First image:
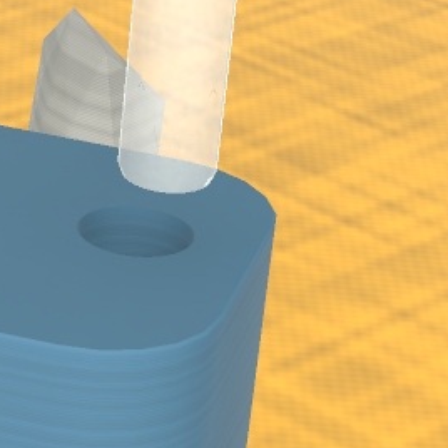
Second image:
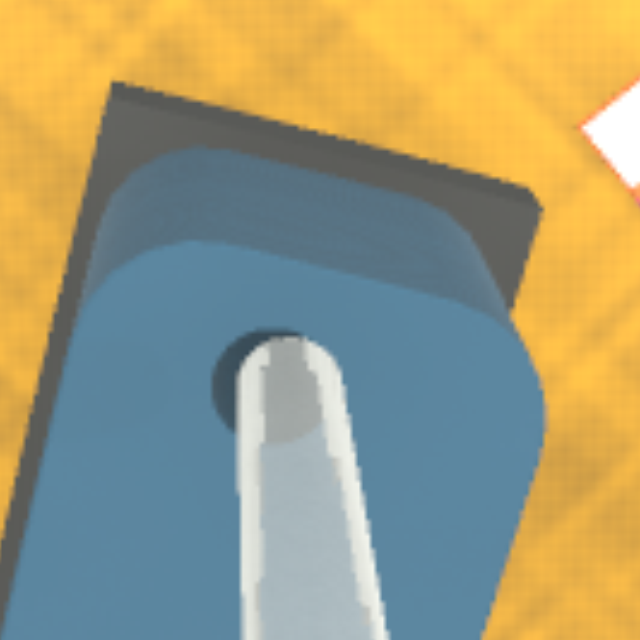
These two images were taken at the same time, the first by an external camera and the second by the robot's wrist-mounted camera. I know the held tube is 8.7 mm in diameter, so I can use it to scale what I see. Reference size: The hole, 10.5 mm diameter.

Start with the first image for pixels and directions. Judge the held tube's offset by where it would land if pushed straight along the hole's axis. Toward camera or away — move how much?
1.2 mm away from the camera.
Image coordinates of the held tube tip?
(166, 174)
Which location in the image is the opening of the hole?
(135, 231)
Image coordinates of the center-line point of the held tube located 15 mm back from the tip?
(183, 11)
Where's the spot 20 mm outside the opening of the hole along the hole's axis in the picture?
(157, 17)
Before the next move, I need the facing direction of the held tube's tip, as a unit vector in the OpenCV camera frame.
[-0.09, 0.85, 0.51]
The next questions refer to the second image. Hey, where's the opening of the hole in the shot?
(272, 387)
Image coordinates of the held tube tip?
(289, 384)
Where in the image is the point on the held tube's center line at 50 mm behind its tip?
(312, 617)
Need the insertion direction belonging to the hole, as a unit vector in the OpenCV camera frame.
[-0.04, -0.42, 0.91]
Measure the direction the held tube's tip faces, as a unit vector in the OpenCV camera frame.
[-0.04, -0.42, 0.91]
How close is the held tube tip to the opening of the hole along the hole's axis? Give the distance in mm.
6.2 mm
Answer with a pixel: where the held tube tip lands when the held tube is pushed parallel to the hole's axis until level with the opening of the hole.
(287, 363)
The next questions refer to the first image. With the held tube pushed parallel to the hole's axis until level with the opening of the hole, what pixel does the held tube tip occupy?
(159, 239)
